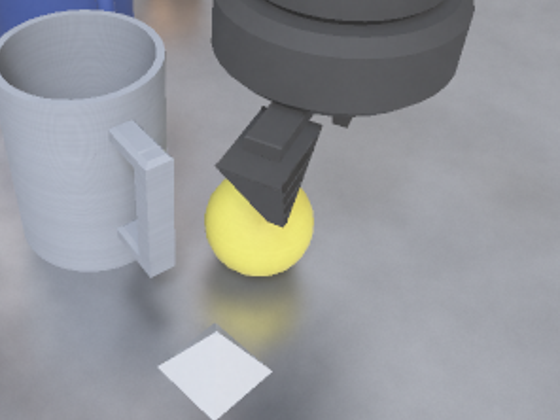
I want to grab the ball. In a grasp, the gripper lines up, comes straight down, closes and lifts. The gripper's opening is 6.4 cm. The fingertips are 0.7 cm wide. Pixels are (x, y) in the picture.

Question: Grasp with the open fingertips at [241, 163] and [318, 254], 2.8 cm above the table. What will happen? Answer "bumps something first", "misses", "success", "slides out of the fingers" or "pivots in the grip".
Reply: success
